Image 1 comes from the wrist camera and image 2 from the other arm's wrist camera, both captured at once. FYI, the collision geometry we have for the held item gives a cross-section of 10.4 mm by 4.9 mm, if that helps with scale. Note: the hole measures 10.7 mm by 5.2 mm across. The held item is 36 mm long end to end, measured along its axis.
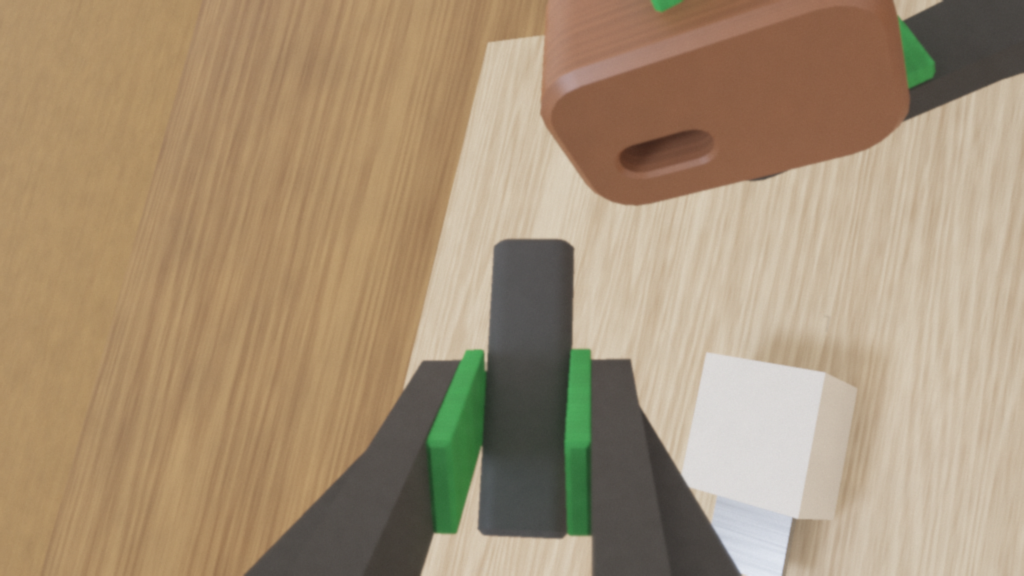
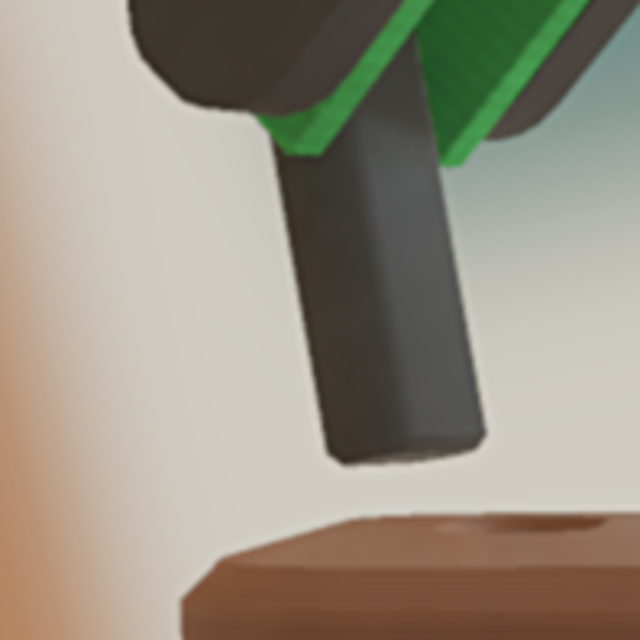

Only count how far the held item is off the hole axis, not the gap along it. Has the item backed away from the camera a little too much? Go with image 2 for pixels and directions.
Yes
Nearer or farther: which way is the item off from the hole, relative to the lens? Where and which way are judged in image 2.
Farther
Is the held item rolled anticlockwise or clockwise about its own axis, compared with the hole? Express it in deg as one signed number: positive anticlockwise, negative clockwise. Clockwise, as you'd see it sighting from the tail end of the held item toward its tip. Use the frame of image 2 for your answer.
-22.4
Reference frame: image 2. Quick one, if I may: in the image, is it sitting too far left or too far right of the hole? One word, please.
left
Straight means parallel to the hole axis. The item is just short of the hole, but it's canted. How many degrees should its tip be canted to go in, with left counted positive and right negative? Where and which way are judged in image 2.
+9.6°
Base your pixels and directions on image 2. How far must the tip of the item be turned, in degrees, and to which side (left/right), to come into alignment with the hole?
9.6 degrees, left
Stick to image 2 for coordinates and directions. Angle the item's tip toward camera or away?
away
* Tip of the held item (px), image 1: (533, 243)
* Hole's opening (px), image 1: (666, 155)
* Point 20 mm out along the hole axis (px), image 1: (673, 312)
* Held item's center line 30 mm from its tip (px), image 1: (524, 483)
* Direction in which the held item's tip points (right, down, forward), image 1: [0.05, -0.94, 0.33]
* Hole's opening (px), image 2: (524, 524)
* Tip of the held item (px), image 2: (411, 458)
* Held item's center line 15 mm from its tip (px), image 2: (355, 151)
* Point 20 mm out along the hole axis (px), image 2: (519, 13)
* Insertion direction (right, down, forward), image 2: [0.01, 1.00, 0.03]
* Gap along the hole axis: 2 mm
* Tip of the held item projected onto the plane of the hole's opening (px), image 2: (411, 501)
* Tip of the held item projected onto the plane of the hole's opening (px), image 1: (534, 230)
